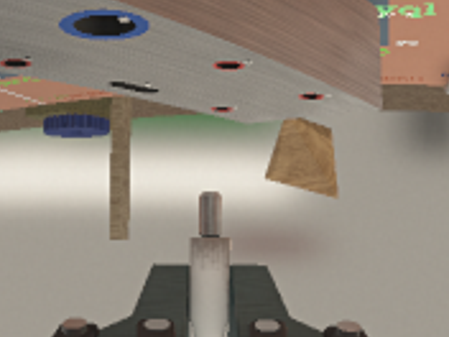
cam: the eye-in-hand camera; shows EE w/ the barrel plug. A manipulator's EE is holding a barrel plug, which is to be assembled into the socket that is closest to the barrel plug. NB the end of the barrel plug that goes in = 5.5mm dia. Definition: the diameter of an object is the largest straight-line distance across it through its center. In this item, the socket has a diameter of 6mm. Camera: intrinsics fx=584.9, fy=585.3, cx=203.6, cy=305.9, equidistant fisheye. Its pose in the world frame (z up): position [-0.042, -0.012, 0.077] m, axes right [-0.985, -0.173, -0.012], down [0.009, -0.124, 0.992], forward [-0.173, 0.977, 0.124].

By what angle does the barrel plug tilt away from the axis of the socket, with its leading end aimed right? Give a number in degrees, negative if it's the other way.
0.0
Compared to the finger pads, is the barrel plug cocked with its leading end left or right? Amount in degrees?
0.0 deg
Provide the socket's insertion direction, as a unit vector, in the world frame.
[0.00, 0.00, -1.00]
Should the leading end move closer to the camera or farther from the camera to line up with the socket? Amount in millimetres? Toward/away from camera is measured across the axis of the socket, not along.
Unclear from this view: somewhere between 5.0 mm closer and 5.0 mm farther. A closer look or another angle would help.
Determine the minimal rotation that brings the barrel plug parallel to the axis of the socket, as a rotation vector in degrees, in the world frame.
[0, 0, 0]
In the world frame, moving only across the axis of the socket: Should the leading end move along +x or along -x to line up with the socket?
-x
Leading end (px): (210, 192)
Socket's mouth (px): (228, 65)
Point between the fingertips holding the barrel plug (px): (209, 302)
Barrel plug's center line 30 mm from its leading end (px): (209, 315)
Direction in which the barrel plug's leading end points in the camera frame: [0.01, -0.99, -0.12]
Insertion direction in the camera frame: [0.01, -0.99, -0.12]
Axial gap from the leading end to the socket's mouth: 31.2 mm
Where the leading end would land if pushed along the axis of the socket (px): (212, 67)
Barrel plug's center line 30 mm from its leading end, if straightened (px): (209, 315)
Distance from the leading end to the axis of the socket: 4.3 mm
